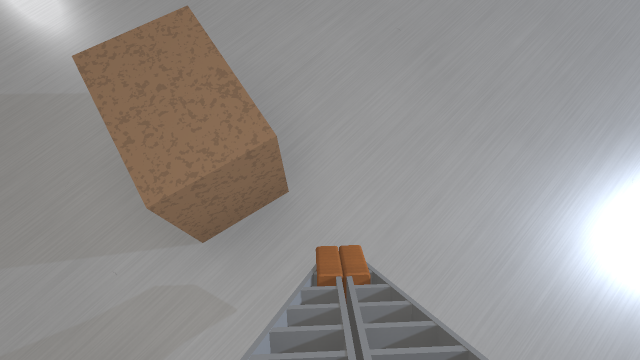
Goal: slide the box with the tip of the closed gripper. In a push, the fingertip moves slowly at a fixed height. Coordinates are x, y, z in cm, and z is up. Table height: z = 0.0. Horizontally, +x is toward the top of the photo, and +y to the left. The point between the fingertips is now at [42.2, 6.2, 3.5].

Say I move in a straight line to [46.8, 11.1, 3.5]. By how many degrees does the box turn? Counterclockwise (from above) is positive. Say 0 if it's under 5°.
0
